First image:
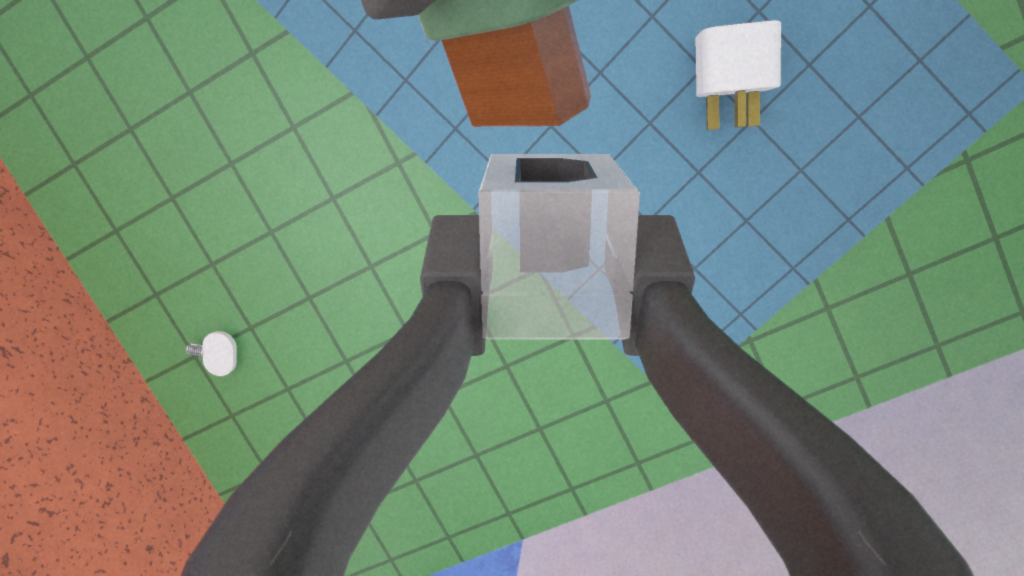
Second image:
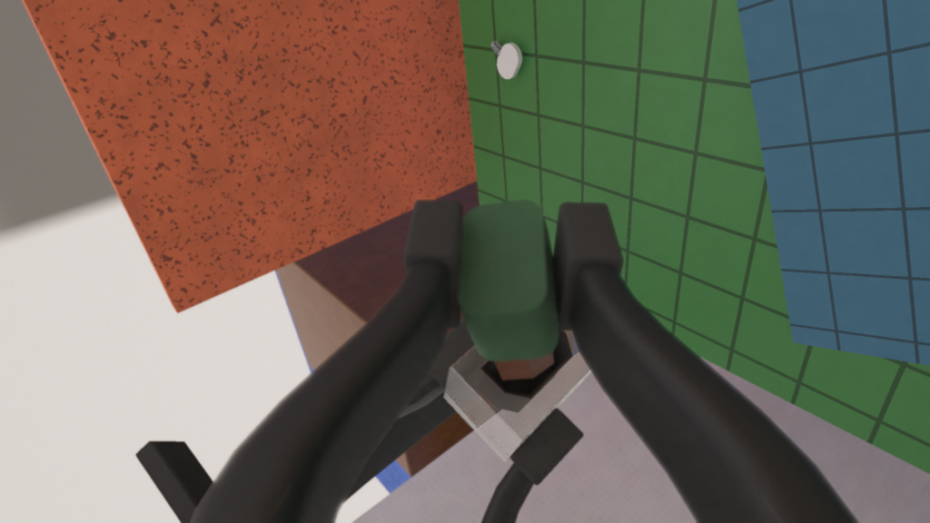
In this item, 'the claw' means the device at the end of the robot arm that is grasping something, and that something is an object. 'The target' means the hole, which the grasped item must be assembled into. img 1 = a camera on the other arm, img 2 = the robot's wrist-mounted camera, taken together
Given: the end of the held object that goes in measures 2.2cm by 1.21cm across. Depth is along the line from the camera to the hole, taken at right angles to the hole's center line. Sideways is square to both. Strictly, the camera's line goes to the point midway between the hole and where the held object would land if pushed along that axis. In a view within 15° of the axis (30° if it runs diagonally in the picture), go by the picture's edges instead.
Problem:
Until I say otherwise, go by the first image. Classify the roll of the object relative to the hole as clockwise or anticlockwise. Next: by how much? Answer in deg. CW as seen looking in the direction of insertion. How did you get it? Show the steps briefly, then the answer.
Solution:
Across its leading end, its midline runs from (512, 127) to (558, 98)
Matched to the hole, that would run from (503, 123) to (570, 101)
So it's rolled about 44° anticlockwise
=> anticlockwise, 44°
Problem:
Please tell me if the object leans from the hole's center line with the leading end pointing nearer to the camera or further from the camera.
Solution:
further
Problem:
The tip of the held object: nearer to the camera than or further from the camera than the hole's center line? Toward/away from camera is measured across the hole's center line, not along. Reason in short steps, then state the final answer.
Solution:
The first image: leading end at (536, 112), hole at (554, 169)
The second image: leading end at (527, 336), hole at (532, 357)
Let g be the gap along the axis, d the offset away from the first image's camera, and s the offset to the right in the first image
s ≈ -3.2 mm
In the first image it looks 9.6 mm out along the axis: 0.98 g + 0.18 d = 9.6
In the second image it looks 3.8 mm out along the axis: 0.41 g + 0.87 d - 0.28 s = 3.8
Solving: g = 10.1 mm, d = -1.4 mm
=> nearer
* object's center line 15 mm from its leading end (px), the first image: (509, 23)
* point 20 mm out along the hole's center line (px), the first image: (556, 50)
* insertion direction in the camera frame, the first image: [0.00, 0.93, 0.37]
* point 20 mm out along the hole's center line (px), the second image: (549, 325)
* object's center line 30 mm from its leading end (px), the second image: (505, 264)
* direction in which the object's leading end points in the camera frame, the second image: [0.22, 0.58, 0.78]
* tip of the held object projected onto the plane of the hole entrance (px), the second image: (519, 351)
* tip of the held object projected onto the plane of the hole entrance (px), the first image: (536, 170)
